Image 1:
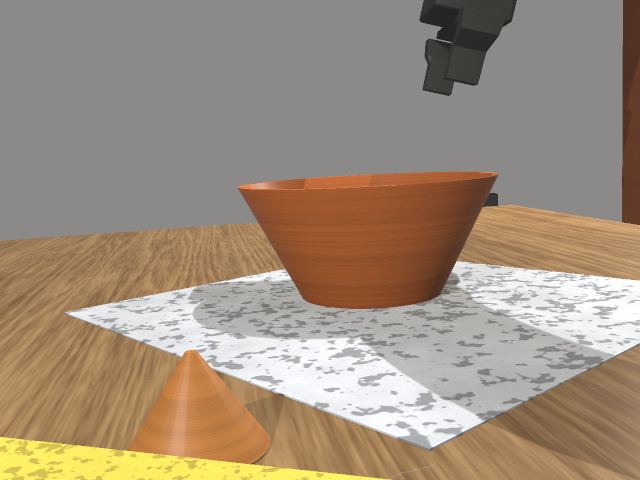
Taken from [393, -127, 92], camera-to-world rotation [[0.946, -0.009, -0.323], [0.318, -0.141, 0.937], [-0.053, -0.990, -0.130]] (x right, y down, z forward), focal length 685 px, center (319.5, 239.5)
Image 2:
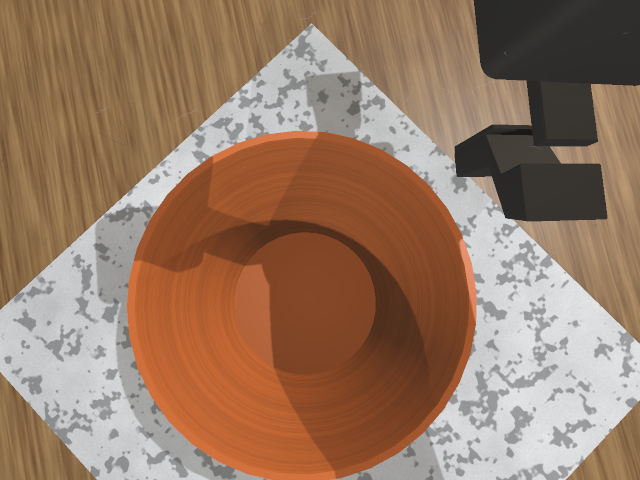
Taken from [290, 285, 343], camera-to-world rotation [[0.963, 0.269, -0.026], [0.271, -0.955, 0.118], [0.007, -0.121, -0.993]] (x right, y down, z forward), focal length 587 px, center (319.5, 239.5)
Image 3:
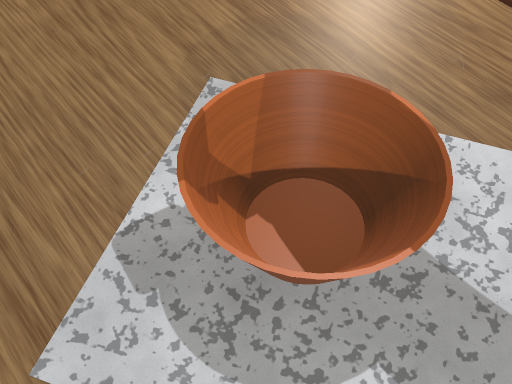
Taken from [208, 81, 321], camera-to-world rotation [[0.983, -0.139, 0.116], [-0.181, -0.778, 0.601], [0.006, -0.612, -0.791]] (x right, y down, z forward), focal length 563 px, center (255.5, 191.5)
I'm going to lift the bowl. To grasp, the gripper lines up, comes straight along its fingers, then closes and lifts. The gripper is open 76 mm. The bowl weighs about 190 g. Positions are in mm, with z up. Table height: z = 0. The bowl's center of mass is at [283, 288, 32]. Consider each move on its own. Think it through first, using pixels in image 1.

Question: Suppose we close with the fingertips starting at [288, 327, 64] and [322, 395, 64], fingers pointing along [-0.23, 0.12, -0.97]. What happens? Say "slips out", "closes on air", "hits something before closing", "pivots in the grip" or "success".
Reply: Open fingertips: [388, 187] and [453, 179]
Their height above the table: 64 mm
Way in: clear.
The fingers overlap it by 10 mm from their tips.
Width at the pads: 9 mm
Once gripped, the pads press on it about 15° from head-on.
Weight: about 190 g
Center of mass: [369, 242]
That's more twist than the pads can resist.
Answer: pivots in the grip

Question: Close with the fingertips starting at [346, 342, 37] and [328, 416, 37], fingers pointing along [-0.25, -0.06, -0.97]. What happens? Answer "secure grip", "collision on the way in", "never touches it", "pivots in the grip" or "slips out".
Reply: Open fingertips: [479, 223] and [465, 212]
Their height above the table: 37 mm
Way in: a finger hits the bowl at [481, 172].
Answer: collision on the way in
